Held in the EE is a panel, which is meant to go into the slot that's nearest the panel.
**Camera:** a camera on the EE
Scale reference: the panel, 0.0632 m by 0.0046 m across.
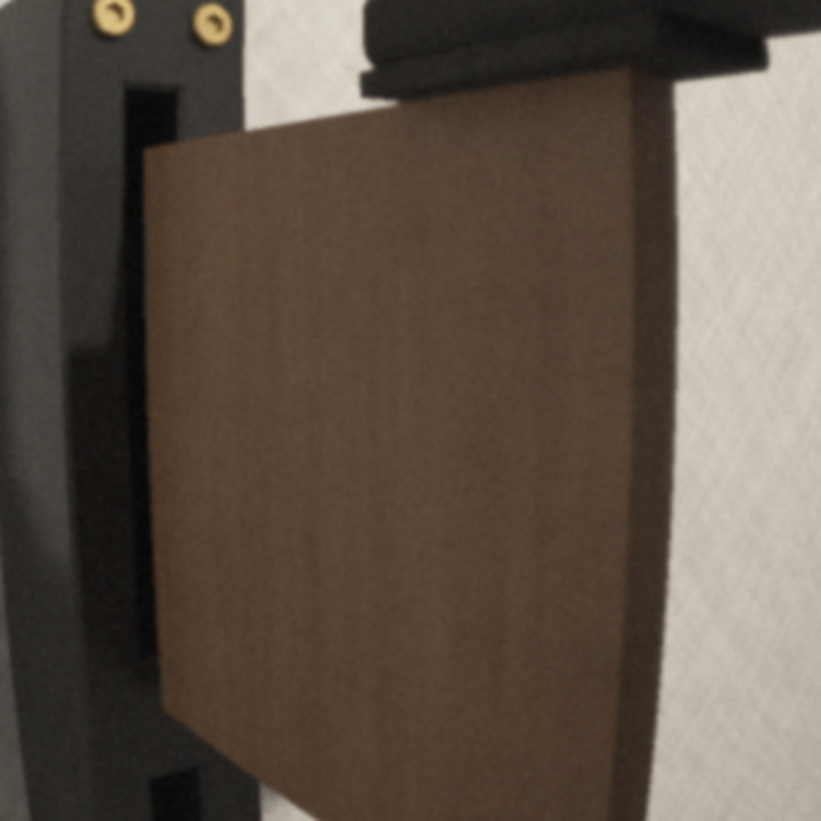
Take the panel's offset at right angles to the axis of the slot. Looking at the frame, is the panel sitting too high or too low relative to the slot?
Too low
